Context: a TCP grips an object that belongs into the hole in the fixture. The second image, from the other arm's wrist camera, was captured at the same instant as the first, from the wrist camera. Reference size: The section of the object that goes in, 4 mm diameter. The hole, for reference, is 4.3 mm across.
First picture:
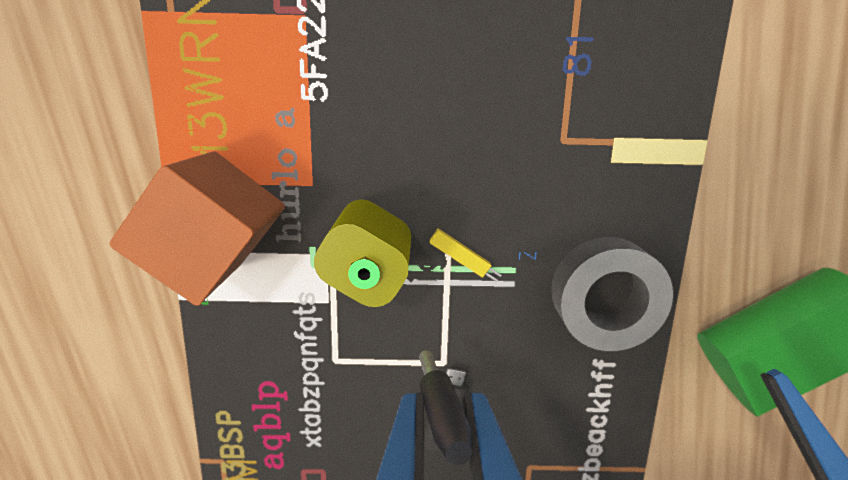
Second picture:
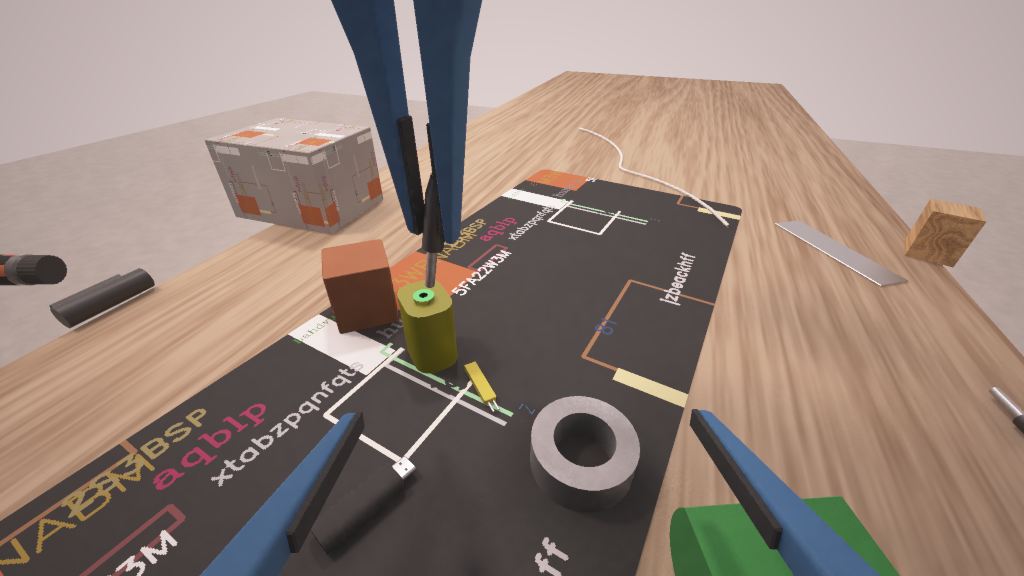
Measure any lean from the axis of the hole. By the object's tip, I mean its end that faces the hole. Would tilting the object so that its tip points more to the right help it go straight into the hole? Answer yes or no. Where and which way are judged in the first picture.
yes
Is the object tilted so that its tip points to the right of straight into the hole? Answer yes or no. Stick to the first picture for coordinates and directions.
no
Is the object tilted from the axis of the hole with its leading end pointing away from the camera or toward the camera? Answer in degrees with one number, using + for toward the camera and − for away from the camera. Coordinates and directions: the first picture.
-7
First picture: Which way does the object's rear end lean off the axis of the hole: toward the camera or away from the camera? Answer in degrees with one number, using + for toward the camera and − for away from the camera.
+7
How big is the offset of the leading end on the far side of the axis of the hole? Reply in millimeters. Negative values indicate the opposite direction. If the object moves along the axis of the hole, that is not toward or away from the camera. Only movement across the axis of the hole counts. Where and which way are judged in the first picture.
+13.8
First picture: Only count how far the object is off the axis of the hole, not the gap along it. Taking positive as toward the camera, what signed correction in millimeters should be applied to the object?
+13.8 mm
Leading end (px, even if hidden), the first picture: [425, 356]
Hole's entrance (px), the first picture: [364, 274]
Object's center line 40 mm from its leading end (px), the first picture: [452, 433]
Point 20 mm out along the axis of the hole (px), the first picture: [355, 299]
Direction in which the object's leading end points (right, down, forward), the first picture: [-0.14, -0.20, 0.97]
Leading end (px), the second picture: [429, 286]
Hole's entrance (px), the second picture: [423, 295]
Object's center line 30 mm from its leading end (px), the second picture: [435, 219]
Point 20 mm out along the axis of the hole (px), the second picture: [418, 260]
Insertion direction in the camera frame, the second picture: [-0.01, 0.82, 0.58]
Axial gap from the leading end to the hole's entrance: 22.5 mm
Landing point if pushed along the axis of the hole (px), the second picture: [435, 328]
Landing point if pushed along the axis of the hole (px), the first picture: [425, 321]
